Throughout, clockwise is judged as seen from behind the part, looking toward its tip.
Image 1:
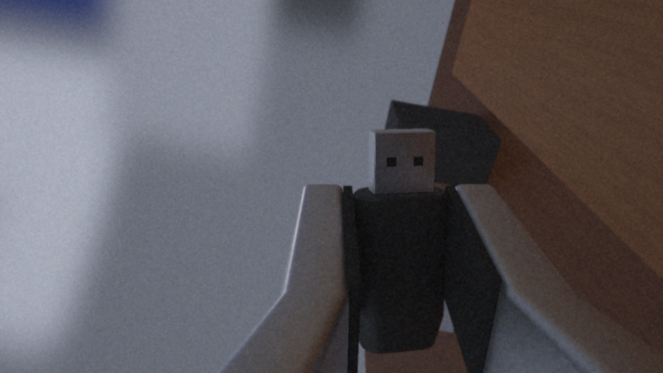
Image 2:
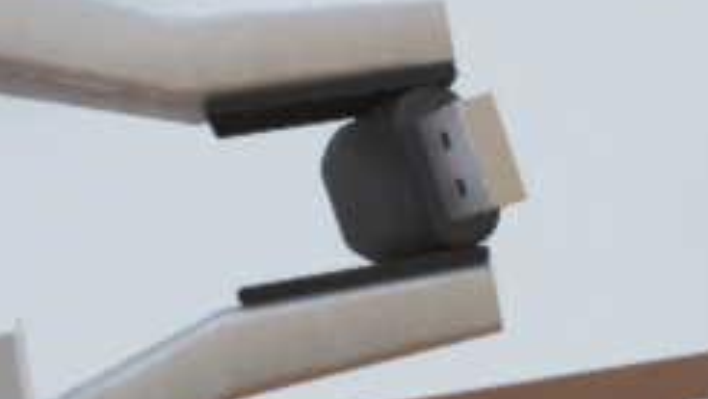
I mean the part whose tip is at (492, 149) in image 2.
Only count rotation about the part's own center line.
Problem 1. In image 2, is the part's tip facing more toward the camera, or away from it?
toward
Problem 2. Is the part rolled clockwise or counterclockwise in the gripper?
clockwise
